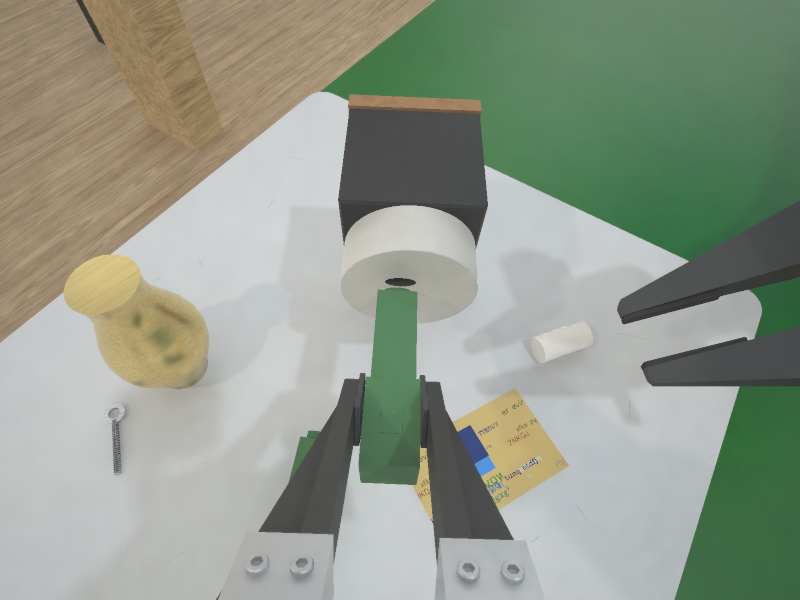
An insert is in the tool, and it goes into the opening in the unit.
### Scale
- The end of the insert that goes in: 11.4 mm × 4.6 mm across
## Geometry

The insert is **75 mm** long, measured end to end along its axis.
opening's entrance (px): (400,282)
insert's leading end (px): (397,290)
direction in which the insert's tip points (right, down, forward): [0.03, -0.80, 0.60]
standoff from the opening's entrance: 5.0 mm
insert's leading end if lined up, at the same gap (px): (400,292)
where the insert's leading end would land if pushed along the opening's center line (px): (398,280)

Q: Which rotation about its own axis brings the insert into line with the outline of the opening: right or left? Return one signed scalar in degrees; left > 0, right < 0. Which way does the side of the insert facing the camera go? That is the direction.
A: 0

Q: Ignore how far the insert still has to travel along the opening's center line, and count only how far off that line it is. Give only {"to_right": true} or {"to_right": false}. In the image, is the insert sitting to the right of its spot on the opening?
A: {"to_right": false}

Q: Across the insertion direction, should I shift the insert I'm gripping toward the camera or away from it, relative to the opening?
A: I should shift it away from the camera.

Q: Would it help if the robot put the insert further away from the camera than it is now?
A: Yes

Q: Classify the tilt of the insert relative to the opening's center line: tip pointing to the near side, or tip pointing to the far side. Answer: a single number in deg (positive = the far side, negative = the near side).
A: 7

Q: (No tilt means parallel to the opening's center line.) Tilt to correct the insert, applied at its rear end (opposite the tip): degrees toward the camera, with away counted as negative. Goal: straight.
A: -7°
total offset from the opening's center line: 1.6 mm
